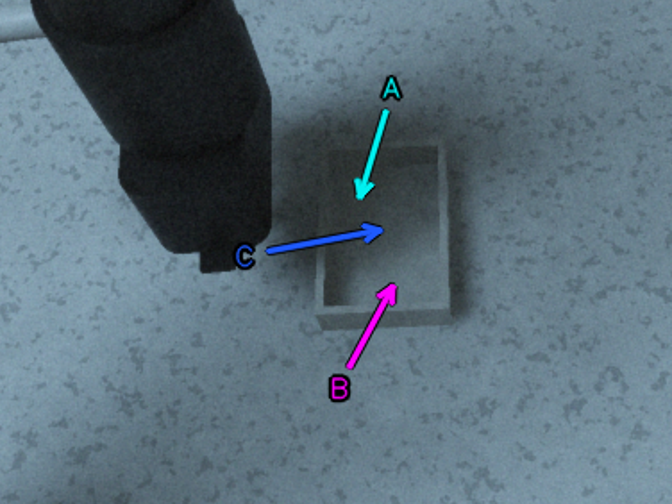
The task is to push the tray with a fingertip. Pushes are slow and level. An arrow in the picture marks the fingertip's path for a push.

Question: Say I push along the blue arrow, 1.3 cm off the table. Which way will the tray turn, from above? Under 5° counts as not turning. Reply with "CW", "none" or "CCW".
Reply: none
